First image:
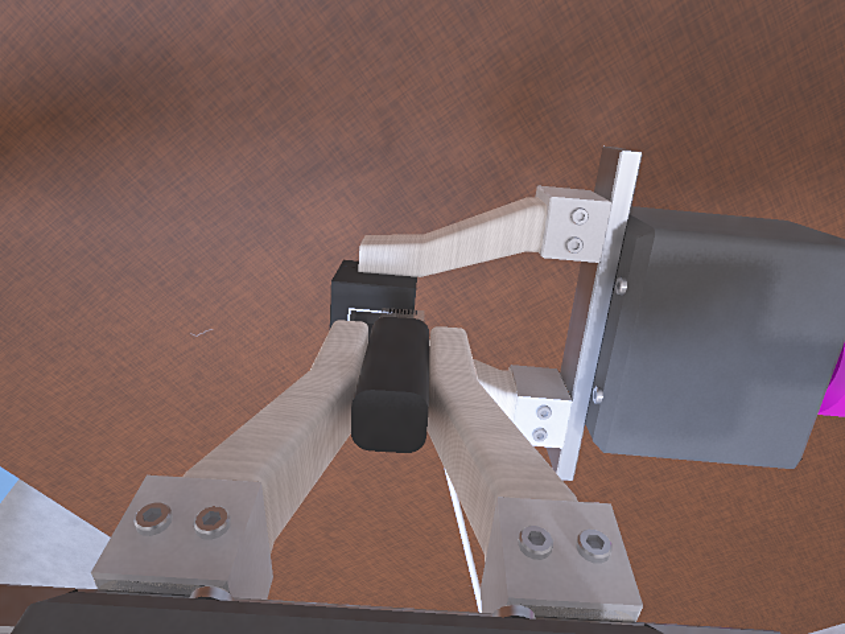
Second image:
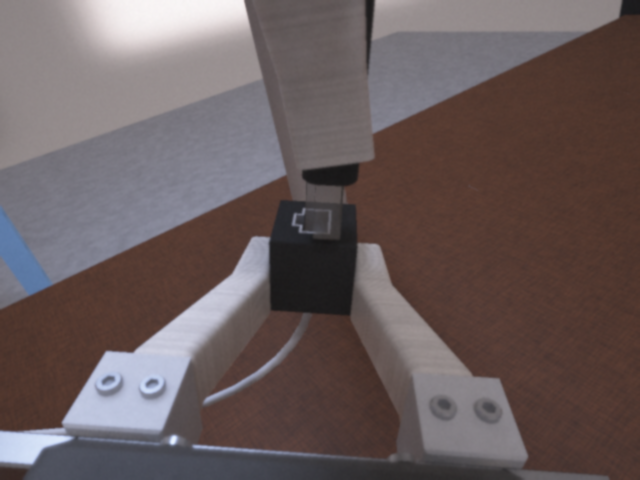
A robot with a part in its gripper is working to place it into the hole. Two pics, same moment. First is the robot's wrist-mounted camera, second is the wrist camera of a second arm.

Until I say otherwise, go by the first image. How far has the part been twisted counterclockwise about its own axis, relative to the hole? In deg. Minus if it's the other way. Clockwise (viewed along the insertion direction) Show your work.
Across its tip, its midline runs from (381, 318) to (424, 321)
Matched to the hole, that would run from (381, 318) to (424, 322)
So it's rolled about 1° counterclockwise
=> 1
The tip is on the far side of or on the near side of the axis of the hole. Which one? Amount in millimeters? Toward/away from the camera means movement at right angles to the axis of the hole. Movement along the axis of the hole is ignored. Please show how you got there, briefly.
The first image: tip at (403, 320), hole at (371, 323)
The second image: tip at (326, 227), hole at (315, 220)
Let g be the gap along the axis, d the offset away from the first image's camera, and s the offset to the right in the first image
s ≈ 8.4 mm
In the first image it looks -3.3 mm out along the axis: 0.37 g + 0.93 d - 0.06 s = -3.3
In the second image it looks -1.6 mm out along the axis: 0.87 g + 0.08 d - 0.49 s = -1.6
Solving: g = 3.3 mm, d = -4.3 mm
=> 4.3 mm to the near side
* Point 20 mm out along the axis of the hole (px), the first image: (363, 352)
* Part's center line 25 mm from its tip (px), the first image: (398, 357)
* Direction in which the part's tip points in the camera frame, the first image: [0.02, -0.35, 0.94]
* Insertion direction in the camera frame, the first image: [0.02, -0.35, 0.94]
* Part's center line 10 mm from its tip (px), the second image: (328, 192)
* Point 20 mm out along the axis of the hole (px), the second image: (318, 152)
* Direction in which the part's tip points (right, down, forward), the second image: [-0.04, 0.84, 0.54]
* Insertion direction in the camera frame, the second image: [-0.04, 0.84, 0.54]
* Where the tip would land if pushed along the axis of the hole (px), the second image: (326, 238)
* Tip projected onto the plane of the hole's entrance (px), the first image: (403, 316)
